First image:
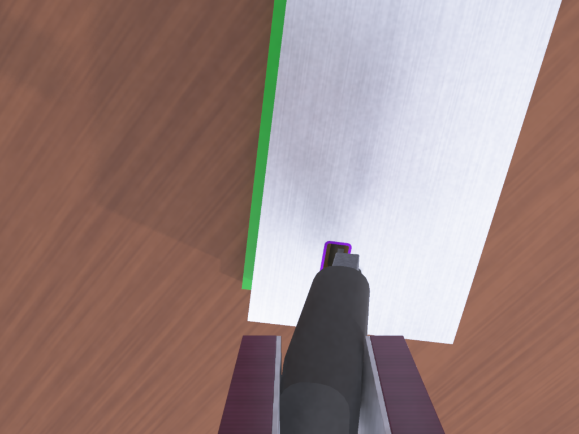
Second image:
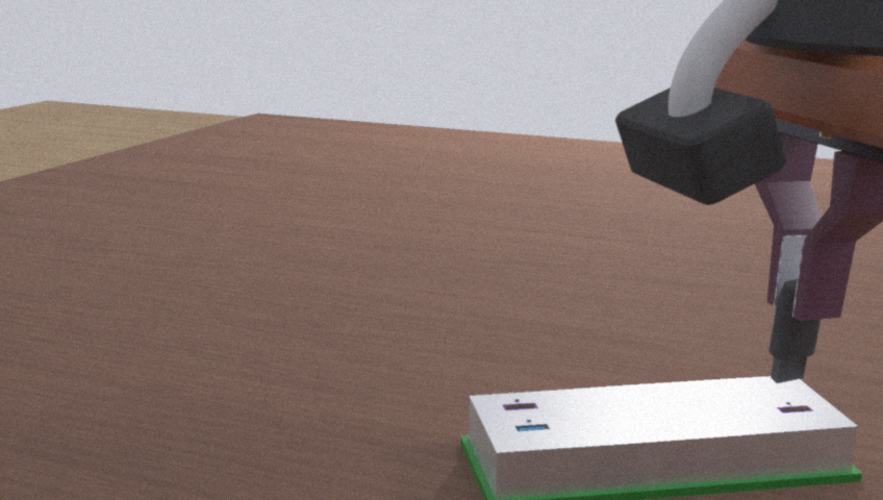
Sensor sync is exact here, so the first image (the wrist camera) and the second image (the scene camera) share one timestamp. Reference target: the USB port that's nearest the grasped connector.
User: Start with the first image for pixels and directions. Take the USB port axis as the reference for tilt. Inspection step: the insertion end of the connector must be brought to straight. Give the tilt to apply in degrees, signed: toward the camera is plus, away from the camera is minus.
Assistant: 6.6°
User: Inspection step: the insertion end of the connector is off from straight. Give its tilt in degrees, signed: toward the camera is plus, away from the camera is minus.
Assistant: -6.6°
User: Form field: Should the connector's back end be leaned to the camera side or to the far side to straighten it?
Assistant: The back end should be leaned 6.6° to the far side.
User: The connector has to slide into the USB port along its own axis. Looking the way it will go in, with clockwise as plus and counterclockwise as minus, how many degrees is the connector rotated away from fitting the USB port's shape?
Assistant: -7.9°
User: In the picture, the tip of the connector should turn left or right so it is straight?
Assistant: left
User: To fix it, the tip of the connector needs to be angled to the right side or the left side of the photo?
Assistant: It needs to be angled to the left side.
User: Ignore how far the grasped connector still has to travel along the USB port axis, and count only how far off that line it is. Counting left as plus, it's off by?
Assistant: -2.1 mm
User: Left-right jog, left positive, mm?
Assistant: 2.1 mm
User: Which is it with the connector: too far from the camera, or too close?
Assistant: Too close to the camera, 3.9 mm.
